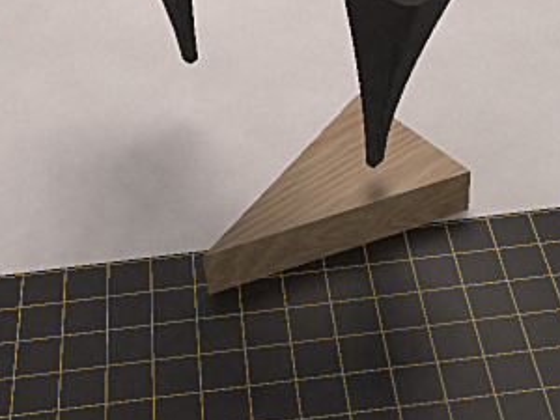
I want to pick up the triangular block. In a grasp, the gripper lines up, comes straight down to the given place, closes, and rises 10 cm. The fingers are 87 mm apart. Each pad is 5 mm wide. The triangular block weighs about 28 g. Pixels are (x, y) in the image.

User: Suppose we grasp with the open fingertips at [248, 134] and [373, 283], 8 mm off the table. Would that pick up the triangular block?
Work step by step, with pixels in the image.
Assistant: Way in: clear.
The fingers overlap it by 10 mm from their tips.
Width at the pads: 29 mm
Once gripped, the pads press on it about 20° from head-on.
Weight: about 28 g
Center of mass: [347, 189], 15 mm horizontally from the middle of where it's gripped
The pads can hold that.
Answer: Yes
